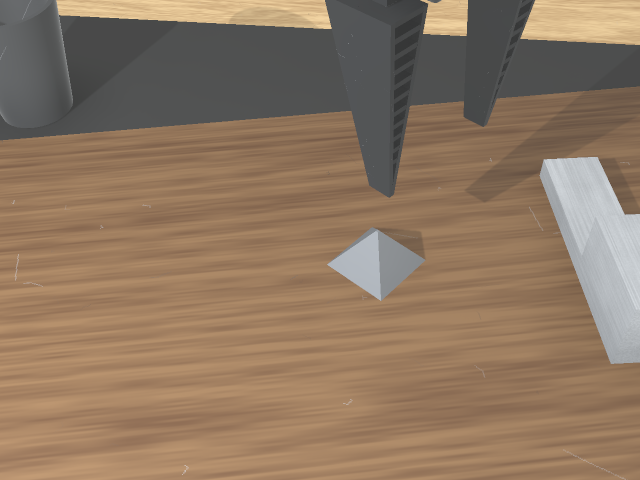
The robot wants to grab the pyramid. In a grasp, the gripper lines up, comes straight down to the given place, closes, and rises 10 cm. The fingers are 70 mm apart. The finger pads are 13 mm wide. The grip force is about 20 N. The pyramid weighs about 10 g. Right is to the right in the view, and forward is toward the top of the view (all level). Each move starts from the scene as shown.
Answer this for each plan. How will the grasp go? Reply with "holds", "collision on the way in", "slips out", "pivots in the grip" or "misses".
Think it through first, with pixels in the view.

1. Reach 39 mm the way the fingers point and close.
Open fingertips: (380, 244) and (464, 178)
Their height above the table: 13 mm
Way in: a finger hits the pyramid at (375, 231).
Answer: collision on the way in

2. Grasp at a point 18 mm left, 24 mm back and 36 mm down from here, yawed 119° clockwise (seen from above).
Open fingertips: (370, 196) and (419, 290)
Their height above the table: 16 mm
Way in: clear.
The fingers overlap it by 7 mm from their tips.
They meet a corner or a slope.
That's too steep for friction to hold.
Answer: slips out
